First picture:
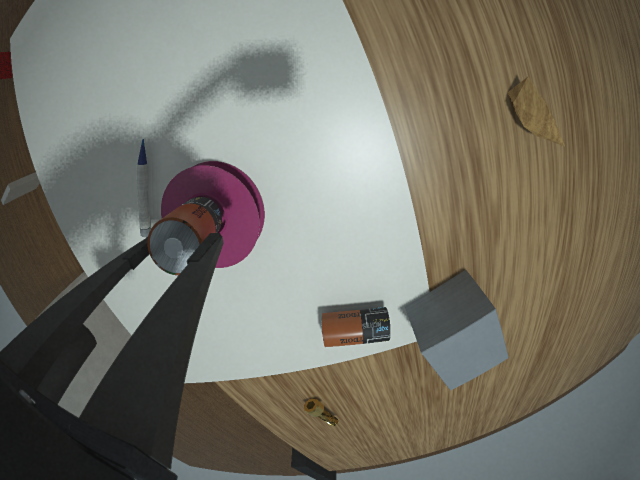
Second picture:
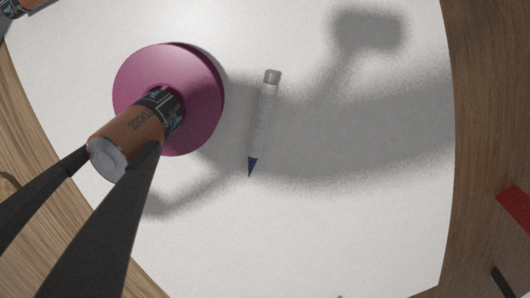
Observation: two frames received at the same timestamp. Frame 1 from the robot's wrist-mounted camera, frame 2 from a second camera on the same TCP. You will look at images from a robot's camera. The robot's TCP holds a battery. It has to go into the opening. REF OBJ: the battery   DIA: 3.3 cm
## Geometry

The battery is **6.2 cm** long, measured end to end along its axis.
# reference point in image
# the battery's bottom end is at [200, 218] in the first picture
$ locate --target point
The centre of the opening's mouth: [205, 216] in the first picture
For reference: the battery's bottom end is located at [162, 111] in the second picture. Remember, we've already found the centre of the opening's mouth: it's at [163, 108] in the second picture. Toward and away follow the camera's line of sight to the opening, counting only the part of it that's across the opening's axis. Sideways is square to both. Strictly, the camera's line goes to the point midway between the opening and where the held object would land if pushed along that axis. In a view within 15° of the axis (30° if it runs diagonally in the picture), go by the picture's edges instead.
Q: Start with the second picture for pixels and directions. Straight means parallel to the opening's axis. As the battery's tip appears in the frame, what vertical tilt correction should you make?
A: Tip tilted down
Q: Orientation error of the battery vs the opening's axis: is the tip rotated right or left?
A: right
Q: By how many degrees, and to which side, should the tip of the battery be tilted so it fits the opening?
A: 12° to the left
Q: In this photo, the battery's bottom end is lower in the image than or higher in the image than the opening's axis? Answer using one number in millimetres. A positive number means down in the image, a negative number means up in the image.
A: 1
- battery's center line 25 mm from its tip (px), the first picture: [191, 228]
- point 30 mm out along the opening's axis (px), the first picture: [187, 233]
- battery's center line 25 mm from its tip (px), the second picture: [142, 128]
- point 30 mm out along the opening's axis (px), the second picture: [146, 123]
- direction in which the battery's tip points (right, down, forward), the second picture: [0.20, -0.53, 0.82]
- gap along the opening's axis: 5 mm
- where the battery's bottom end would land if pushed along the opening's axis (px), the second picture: [165, 109]
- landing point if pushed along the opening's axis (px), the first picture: [203, 216]
